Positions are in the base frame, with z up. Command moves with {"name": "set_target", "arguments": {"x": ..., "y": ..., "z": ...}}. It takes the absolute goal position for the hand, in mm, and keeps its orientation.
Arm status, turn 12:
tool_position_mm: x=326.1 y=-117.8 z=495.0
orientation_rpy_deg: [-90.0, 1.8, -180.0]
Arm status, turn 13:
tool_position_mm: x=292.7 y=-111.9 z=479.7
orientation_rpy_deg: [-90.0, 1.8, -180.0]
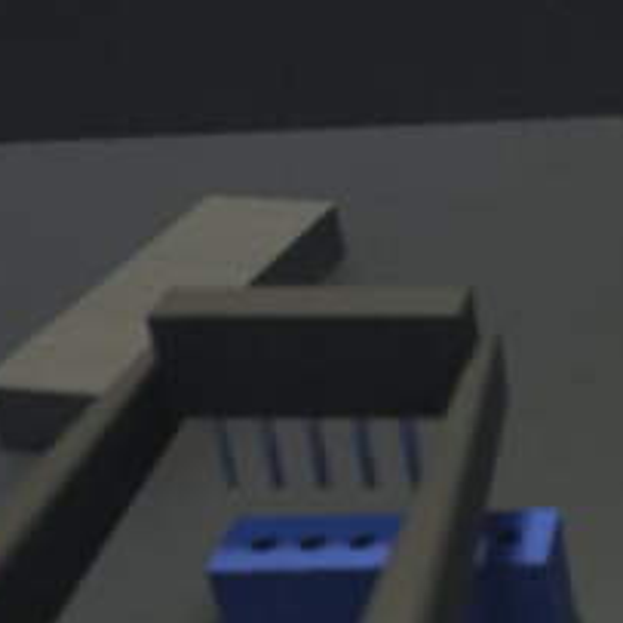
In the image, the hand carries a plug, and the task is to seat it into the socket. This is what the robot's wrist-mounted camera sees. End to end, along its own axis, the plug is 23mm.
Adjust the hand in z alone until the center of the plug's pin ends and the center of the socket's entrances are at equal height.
{"name": "set_target", "arguments": {"x": 292.7, "y": -111.9, "z": 479.1}}
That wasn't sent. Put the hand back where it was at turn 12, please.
{"name": "set_target", "arguments": {"x": 326.1, "y": -117.8, "z": 495.0}}
